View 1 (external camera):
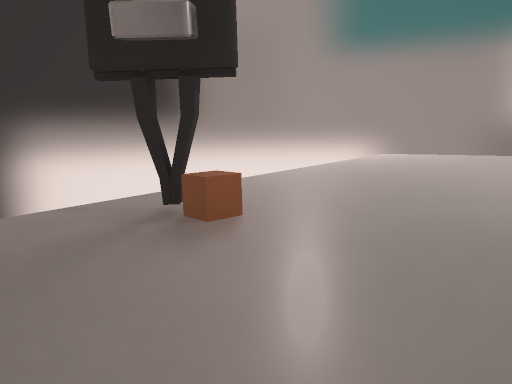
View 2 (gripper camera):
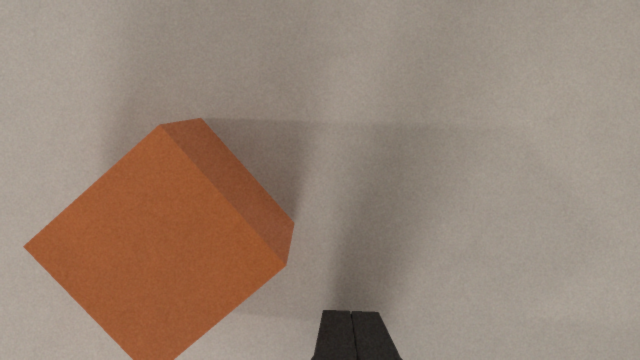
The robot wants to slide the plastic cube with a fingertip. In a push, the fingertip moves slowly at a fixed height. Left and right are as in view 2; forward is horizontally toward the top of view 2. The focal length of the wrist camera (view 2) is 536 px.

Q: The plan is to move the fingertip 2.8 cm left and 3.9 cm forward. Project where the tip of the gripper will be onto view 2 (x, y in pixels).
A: (232, 193)

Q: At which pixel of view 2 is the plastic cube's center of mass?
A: (179, 233)

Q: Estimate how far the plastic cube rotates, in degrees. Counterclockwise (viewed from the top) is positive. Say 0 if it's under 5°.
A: 47
